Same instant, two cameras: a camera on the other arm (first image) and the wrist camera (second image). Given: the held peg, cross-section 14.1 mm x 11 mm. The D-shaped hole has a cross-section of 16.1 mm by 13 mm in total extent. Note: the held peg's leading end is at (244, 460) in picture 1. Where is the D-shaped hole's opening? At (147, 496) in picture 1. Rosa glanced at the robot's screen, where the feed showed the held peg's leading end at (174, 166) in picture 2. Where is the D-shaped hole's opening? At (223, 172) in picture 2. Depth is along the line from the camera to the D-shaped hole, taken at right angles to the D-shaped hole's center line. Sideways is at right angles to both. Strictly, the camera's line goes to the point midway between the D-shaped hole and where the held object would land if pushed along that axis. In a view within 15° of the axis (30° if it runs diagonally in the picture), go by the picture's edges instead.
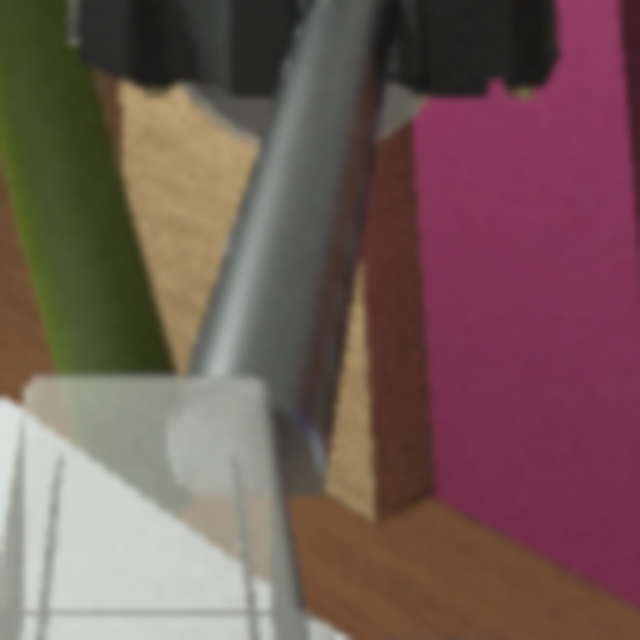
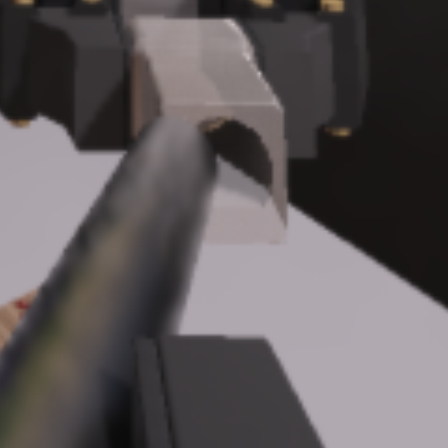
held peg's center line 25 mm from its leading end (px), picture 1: (289, 270)
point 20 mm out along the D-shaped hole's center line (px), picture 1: (147, 353)
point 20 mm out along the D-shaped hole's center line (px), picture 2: (253, 242)
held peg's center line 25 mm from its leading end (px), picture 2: (150, 219)
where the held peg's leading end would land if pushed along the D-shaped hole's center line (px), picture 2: (172, 159)
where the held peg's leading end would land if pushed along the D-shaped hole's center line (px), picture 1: (246, 477)

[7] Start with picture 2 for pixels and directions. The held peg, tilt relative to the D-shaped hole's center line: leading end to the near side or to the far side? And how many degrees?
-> far side, 14°

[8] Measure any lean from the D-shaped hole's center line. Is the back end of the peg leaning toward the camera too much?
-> Yes

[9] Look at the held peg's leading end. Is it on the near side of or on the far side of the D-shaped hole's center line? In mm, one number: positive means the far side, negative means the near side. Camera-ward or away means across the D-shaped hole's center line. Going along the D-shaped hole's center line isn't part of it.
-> -4.5

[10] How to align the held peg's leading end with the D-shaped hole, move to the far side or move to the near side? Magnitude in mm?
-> far side, 4.5 mm

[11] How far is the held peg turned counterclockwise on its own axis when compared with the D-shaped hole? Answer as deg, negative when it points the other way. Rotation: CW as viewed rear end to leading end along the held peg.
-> -12

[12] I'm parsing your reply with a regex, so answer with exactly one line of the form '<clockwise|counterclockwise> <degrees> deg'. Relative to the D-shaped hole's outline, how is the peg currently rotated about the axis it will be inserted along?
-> clockwise 12 deg

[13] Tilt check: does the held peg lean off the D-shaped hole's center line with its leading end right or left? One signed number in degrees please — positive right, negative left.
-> 11

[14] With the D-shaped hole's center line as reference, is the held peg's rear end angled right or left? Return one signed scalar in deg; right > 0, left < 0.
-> -11

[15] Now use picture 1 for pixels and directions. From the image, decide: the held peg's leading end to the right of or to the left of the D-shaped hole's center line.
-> right

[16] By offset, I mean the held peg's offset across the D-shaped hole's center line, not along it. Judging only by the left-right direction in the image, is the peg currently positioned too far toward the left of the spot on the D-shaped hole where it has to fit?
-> No

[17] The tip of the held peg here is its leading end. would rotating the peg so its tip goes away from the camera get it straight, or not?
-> no
